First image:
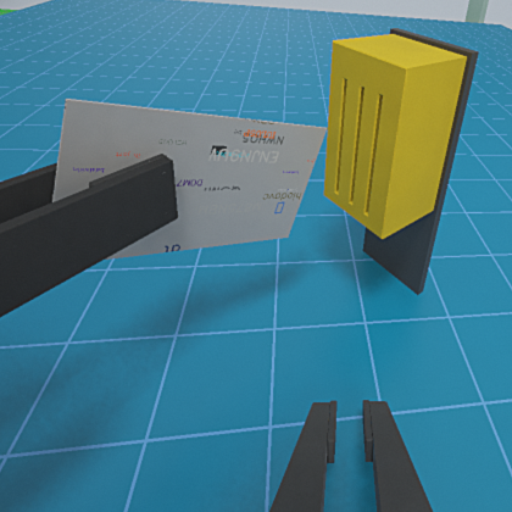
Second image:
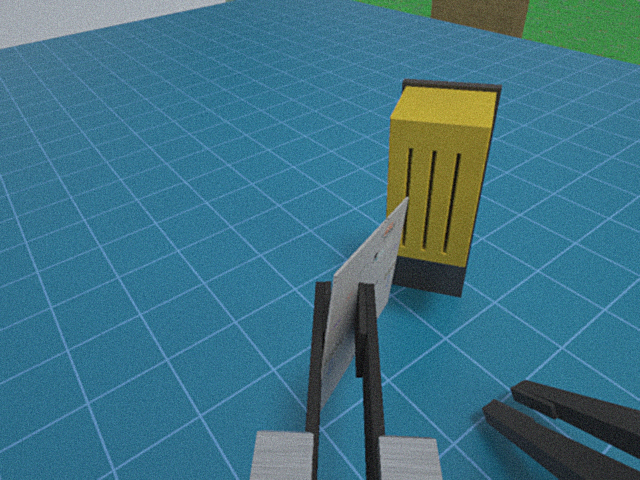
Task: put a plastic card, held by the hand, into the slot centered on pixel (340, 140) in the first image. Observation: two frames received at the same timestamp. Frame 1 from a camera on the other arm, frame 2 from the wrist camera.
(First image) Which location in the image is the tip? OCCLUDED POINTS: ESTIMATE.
(306, 185)
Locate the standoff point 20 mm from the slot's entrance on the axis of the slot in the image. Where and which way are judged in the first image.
(302, 152)
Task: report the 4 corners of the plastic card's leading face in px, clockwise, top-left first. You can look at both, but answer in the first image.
(325, 130), (326, 131), (289, 234), (288, 233)
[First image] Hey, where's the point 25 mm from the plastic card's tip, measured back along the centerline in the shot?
(253, 185)
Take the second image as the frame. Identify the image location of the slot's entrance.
(406, 201)
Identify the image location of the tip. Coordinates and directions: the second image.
(396, 252)
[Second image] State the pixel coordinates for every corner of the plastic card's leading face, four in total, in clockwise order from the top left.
(406, 199), (408, 200), (388, 299), (386, 298)
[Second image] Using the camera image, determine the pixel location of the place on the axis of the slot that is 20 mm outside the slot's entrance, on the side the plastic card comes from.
(397, 226)
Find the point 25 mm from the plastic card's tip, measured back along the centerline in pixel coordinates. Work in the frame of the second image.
(381, 273)
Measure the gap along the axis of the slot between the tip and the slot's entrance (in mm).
17.4 mm
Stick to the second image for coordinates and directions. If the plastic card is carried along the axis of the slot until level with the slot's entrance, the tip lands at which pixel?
(404, 229)
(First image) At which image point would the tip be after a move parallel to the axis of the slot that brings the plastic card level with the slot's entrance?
(337, 173)
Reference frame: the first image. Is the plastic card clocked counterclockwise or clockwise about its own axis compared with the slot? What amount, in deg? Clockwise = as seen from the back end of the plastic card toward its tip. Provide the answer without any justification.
Clockwise, 4 degrees
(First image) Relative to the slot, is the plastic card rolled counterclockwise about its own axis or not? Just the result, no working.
No
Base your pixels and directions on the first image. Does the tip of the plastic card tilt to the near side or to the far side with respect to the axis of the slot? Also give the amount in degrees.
Far side, 7 degrees
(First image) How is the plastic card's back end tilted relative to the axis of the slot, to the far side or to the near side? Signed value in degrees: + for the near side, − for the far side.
7
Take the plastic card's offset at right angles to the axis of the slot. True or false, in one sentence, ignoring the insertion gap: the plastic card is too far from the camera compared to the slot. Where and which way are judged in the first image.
True, it is too far from the camera.
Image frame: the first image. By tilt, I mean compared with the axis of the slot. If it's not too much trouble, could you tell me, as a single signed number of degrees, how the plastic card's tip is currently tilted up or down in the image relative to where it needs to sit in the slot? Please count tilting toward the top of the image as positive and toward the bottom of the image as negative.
-16°
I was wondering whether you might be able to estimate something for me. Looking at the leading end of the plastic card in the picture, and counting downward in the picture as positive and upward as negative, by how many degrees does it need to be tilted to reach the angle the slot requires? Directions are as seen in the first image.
-16°
